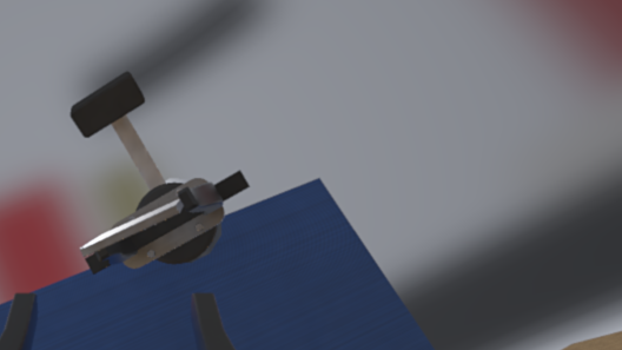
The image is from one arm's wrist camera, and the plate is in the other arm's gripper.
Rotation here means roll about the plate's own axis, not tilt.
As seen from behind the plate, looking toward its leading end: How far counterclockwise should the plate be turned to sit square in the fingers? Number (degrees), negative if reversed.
-5
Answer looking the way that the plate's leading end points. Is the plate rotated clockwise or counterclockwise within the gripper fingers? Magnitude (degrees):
Counterclockwise, 5°
